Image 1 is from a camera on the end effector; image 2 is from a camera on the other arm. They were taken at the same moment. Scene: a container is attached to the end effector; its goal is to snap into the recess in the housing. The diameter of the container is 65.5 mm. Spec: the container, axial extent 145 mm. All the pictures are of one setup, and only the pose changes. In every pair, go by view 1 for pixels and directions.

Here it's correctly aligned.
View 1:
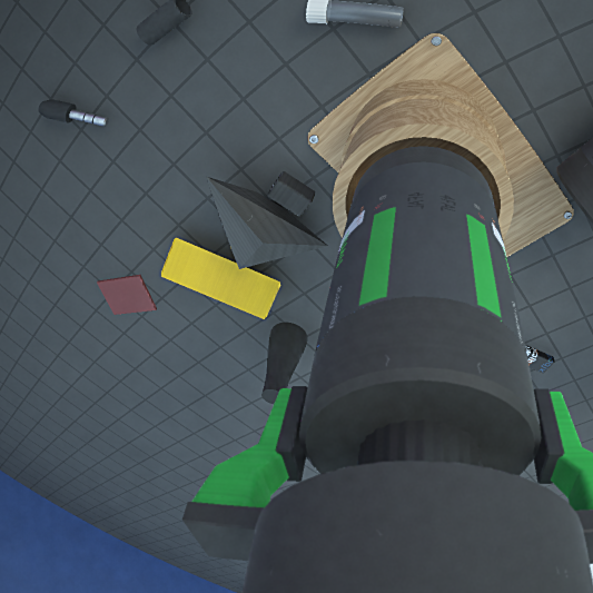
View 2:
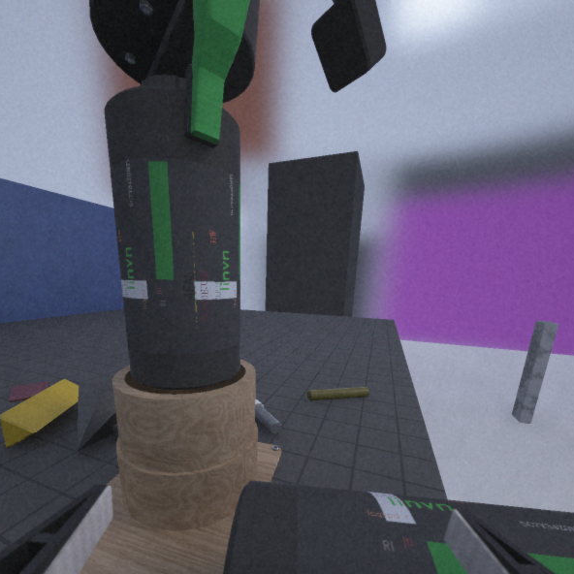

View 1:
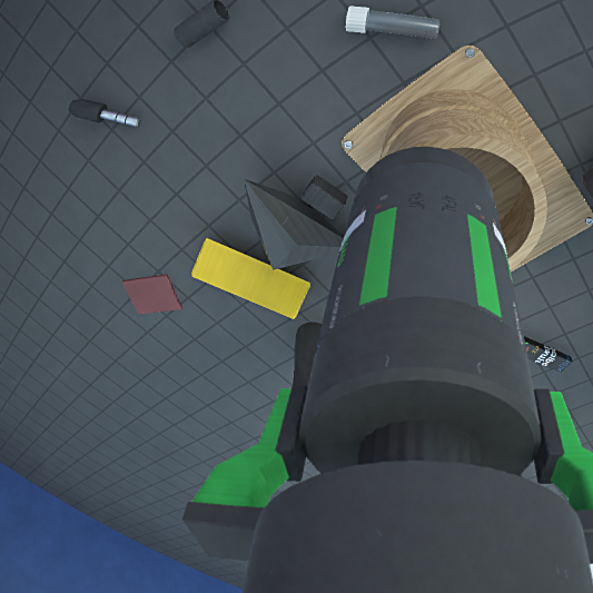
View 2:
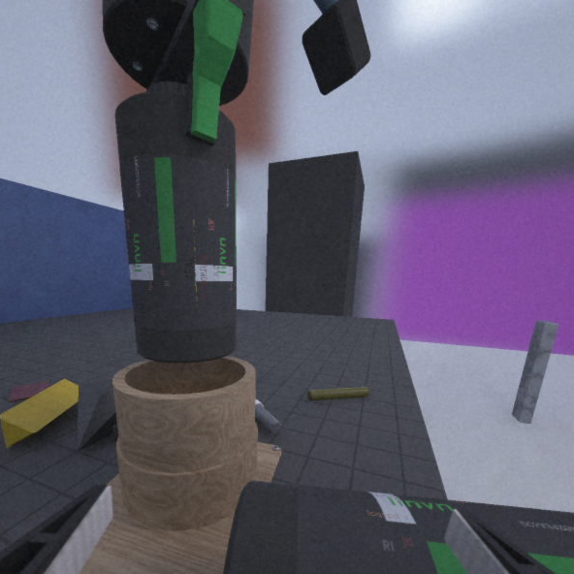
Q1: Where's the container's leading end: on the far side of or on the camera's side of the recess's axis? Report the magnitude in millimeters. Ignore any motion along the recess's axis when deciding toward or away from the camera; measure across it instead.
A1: camera's side, 9.1 mm

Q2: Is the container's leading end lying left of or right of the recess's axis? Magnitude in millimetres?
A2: left, 17.7 mm

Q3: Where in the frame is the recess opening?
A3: [461, 215]

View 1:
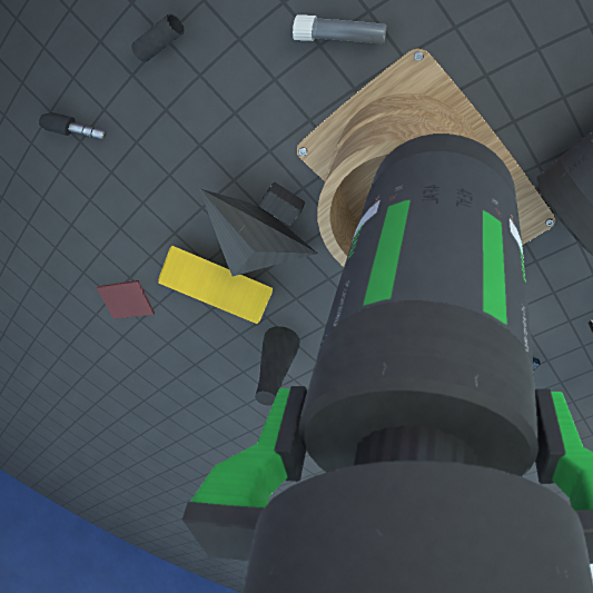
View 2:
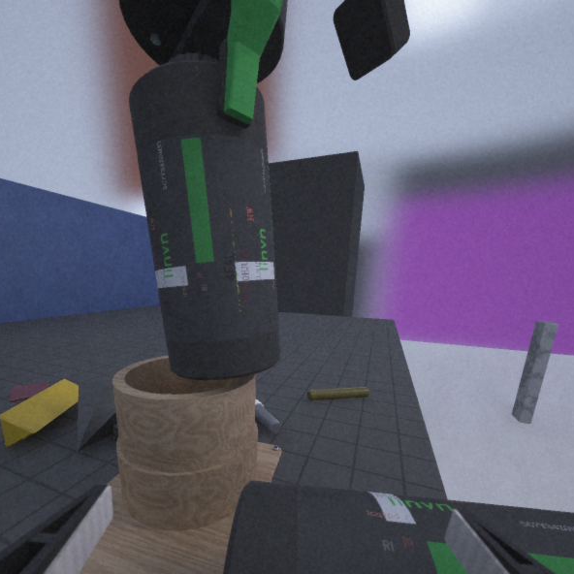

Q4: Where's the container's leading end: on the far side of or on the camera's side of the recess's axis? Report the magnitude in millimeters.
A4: camera's side, 17.8 mm

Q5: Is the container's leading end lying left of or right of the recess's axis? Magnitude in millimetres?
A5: right, 18.8 mm

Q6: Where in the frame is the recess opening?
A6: [403, 220]
